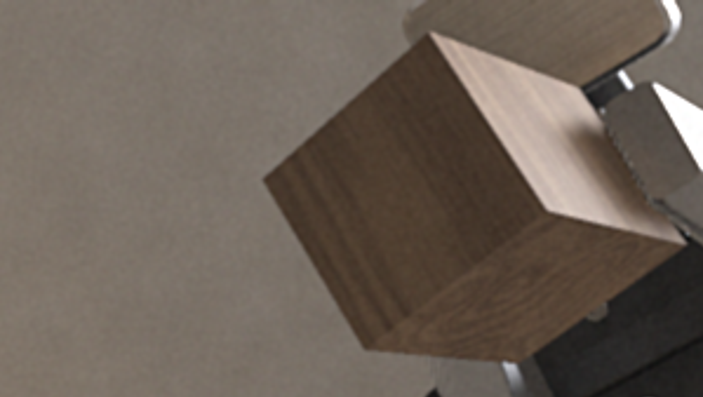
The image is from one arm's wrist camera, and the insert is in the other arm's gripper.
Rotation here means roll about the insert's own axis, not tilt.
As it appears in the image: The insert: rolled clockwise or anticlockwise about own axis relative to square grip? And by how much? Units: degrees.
4° anticlockwise
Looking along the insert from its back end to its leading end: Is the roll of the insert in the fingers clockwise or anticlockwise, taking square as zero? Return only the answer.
Clockwise
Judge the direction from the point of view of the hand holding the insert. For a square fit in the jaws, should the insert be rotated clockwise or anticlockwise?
Anticlockwise
